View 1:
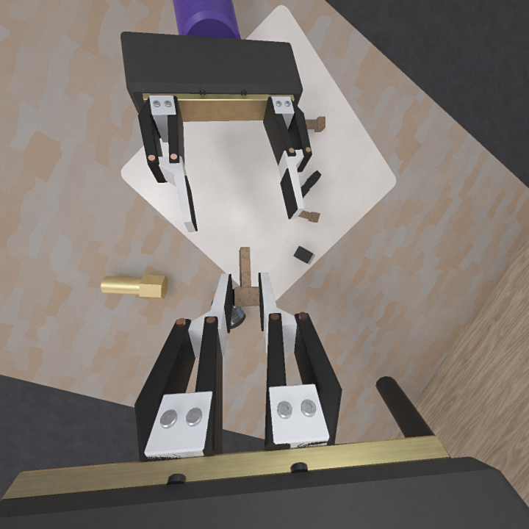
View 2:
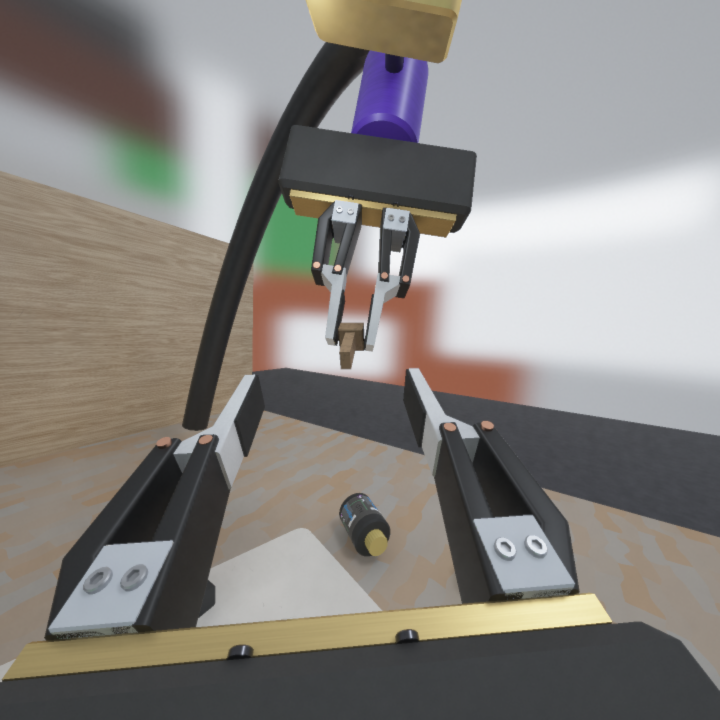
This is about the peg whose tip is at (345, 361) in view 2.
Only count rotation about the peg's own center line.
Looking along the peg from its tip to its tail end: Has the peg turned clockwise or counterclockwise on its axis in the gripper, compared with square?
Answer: Counterclockwise

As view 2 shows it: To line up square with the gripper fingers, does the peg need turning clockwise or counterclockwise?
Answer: Clockwise

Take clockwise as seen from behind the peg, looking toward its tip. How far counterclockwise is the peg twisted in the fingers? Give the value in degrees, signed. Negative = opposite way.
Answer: -10
